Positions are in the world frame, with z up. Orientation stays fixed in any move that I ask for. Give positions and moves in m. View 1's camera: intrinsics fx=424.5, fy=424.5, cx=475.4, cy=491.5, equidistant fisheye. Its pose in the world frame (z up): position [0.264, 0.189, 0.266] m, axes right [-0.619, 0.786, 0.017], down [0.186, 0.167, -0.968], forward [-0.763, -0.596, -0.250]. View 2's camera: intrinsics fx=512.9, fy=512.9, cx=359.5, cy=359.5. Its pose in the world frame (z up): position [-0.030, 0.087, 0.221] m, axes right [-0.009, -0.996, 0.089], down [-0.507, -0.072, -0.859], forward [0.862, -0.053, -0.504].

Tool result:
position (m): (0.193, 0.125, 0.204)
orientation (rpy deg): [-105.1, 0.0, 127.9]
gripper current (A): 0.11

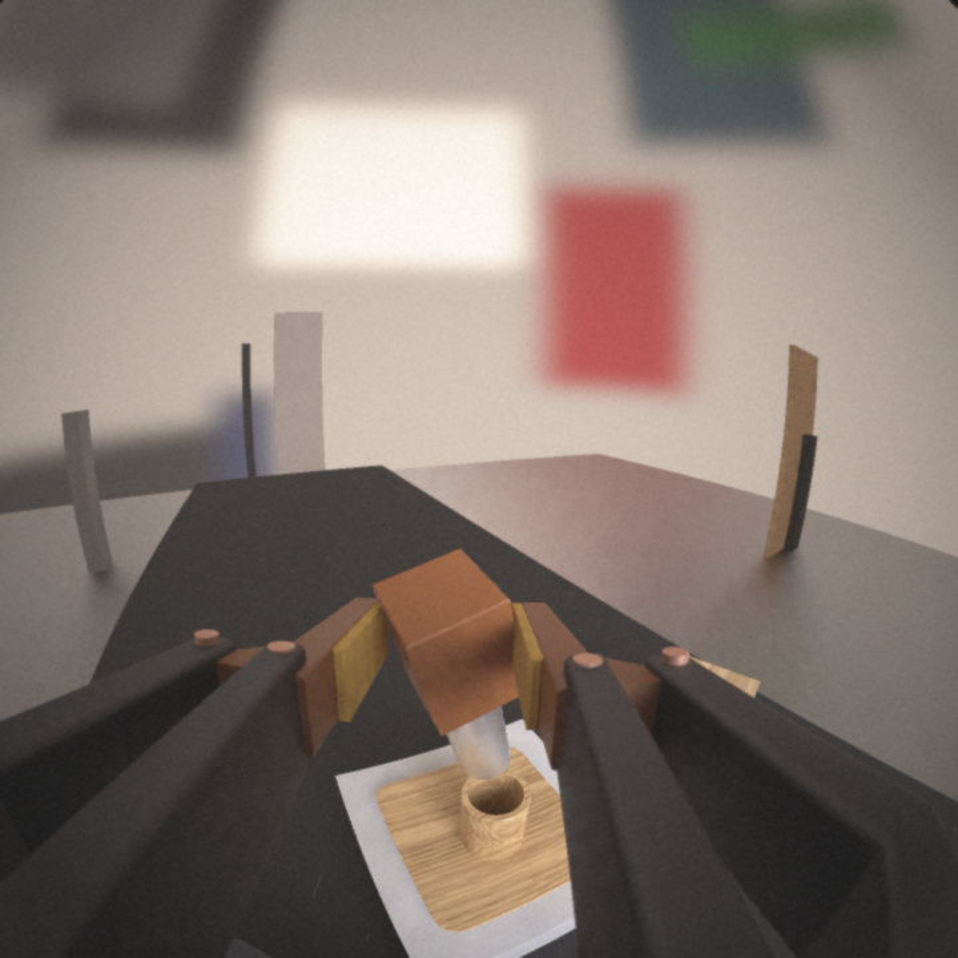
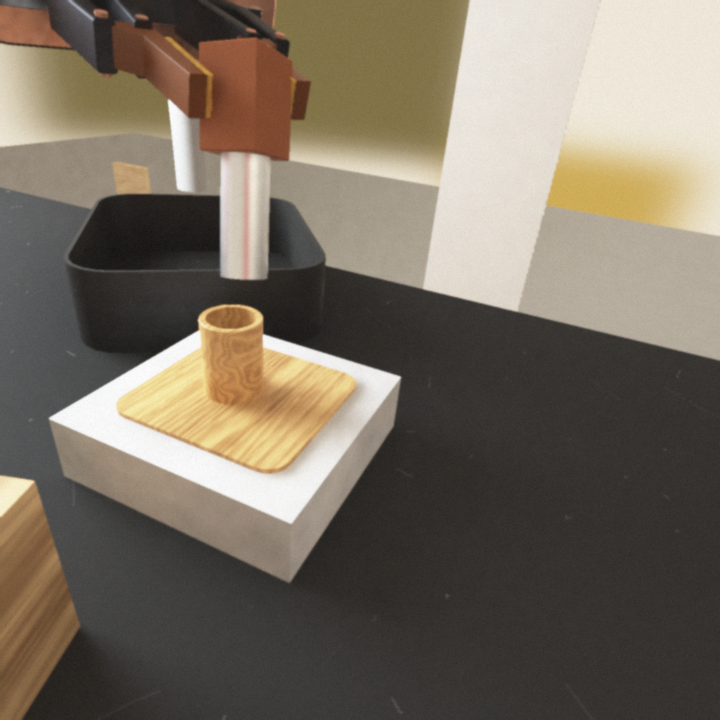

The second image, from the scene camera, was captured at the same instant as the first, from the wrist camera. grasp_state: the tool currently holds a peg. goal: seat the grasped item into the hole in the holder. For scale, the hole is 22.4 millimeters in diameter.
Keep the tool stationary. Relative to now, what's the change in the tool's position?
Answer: (0.000, 0.000, 0.000)
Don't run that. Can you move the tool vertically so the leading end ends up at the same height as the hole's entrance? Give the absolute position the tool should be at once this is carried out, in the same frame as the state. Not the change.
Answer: (0.193, 0.125, 0.184)
